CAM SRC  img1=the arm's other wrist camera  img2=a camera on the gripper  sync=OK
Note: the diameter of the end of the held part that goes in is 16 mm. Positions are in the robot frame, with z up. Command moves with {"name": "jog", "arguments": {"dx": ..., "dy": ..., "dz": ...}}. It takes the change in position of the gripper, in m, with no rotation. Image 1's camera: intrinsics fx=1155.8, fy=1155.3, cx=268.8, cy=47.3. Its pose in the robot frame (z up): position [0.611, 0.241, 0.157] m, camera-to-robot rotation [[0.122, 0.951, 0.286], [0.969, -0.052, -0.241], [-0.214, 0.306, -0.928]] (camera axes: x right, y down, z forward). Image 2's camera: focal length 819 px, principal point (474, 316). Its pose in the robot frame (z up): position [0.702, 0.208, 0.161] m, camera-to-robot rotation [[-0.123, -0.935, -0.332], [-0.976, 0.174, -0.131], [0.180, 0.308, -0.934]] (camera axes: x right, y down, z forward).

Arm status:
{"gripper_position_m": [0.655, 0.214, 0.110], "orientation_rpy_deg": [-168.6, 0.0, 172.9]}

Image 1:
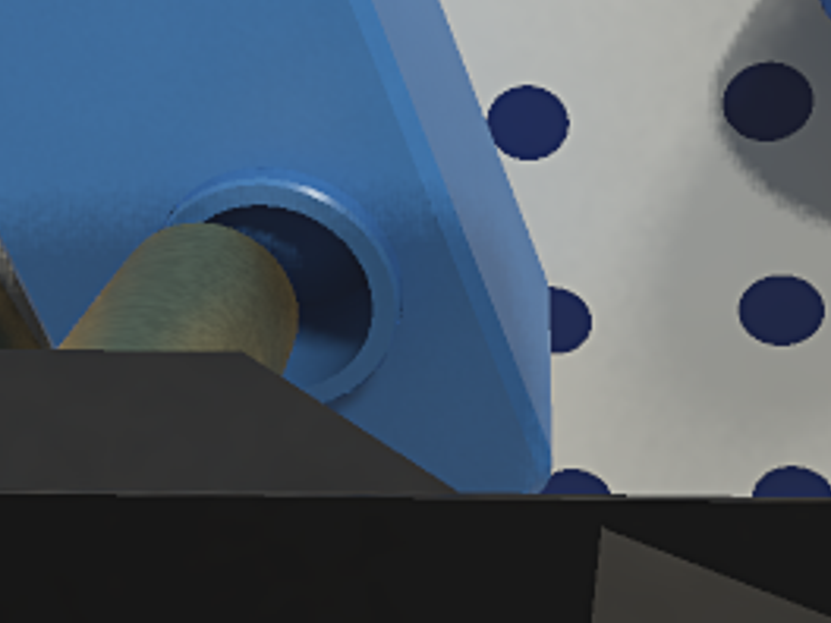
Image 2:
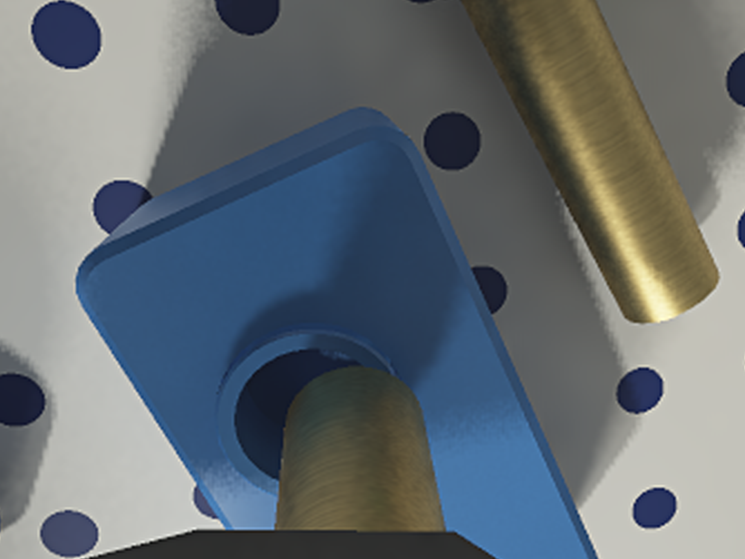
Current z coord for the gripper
0.110
